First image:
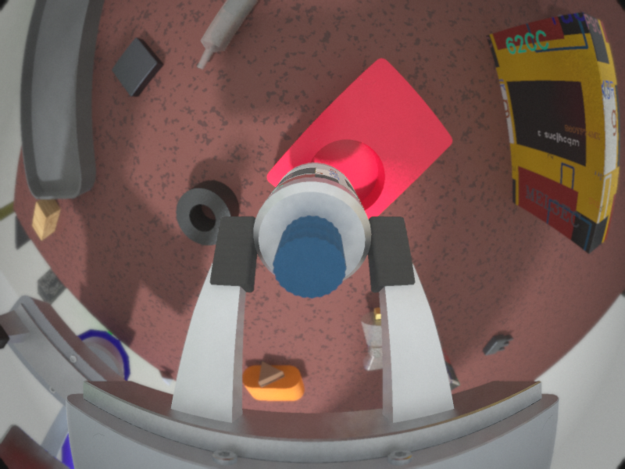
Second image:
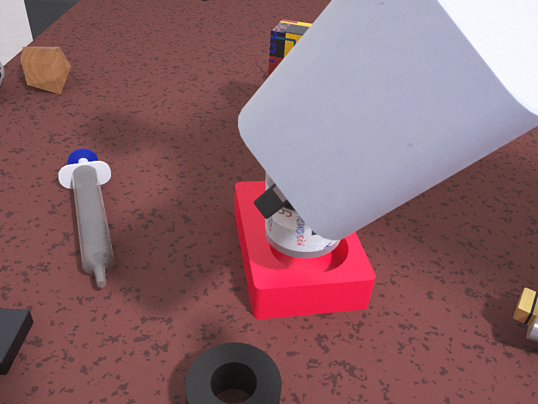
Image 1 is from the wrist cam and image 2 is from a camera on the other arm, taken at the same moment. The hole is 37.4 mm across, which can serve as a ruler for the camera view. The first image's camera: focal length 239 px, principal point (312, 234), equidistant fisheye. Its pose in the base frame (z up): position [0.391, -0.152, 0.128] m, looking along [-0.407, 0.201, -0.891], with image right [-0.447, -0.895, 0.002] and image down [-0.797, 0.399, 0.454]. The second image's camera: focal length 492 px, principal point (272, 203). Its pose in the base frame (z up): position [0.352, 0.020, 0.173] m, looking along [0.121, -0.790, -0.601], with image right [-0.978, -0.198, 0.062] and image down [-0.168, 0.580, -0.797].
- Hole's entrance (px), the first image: (346, 179)
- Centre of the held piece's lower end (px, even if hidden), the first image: (315, 201)
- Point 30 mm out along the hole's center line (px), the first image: (358, 199)
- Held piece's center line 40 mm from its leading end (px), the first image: (310, 250)
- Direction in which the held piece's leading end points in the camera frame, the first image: [0.03, -0.43, 0.90]
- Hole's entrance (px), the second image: (308, 244)
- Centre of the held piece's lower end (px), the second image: (302, 235)
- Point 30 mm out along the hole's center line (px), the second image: (316, 192)
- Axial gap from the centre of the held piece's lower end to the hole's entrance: 18.2 mm
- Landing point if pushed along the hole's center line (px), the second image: (298, 266)
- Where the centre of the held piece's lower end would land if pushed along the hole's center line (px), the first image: (314, 188)
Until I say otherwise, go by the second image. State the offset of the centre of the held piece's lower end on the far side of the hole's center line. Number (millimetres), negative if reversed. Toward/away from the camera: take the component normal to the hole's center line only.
-15.5
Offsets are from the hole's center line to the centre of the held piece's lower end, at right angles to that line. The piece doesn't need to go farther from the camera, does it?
Yes, it does.
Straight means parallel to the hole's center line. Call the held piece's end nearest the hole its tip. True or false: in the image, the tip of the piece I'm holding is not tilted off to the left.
True
